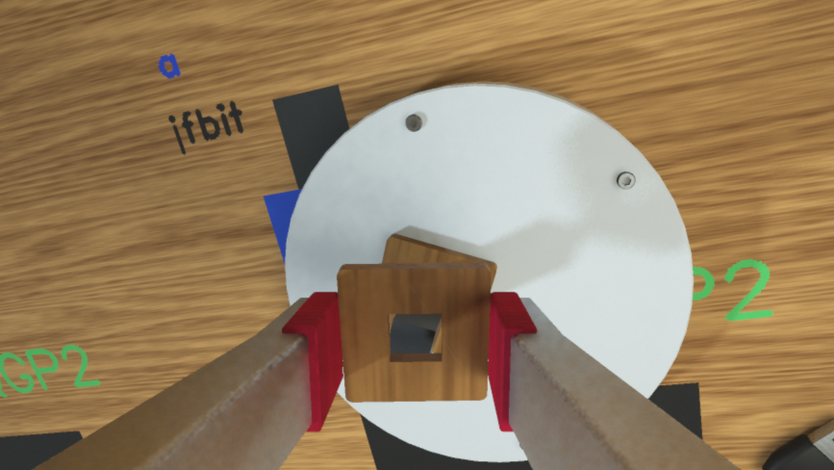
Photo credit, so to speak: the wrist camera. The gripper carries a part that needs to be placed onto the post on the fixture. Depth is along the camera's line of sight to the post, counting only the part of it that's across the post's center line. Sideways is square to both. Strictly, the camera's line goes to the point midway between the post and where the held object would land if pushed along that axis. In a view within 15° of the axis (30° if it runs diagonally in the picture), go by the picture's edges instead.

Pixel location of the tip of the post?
(409, 343)
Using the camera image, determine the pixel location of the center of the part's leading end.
(415, 330)
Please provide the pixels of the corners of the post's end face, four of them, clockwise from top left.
(393, 318), (435, 331), (425, 368), (384, 355)
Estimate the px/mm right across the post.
3.7
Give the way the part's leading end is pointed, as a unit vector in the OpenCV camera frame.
[-0.02, -0.33, 0.94]
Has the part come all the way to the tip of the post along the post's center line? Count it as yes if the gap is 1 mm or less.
No
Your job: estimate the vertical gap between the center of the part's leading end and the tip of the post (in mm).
10 mm
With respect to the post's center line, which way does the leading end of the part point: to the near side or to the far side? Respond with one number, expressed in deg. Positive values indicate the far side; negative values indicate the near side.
5
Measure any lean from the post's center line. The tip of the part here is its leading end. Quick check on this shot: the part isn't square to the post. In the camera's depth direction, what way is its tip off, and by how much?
Away from the camera, 5°
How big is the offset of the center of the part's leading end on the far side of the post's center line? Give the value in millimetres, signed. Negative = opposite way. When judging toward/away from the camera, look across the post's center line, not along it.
-11
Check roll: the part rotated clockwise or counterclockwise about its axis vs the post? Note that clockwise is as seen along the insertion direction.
Counterclockwise
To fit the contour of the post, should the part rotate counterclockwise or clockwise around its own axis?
Clockwise
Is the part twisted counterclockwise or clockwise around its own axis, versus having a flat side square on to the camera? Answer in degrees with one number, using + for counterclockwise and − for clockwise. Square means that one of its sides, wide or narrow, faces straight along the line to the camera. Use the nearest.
3
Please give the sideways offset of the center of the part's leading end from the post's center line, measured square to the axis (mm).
11 mm
